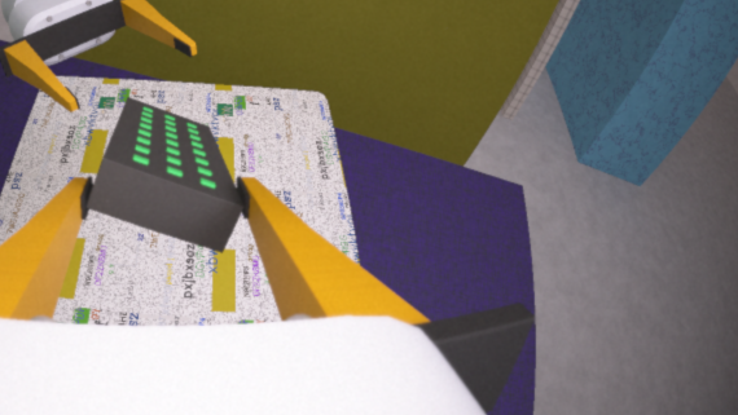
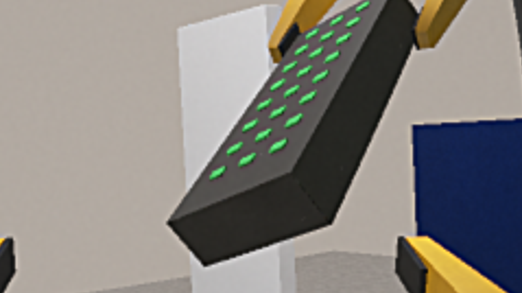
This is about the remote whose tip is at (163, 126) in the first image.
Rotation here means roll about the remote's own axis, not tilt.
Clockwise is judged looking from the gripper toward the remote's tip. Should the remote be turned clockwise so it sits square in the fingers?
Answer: No

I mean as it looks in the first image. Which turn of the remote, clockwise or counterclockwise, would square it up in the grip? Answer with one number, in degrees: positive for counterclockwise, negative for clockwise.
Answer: 20
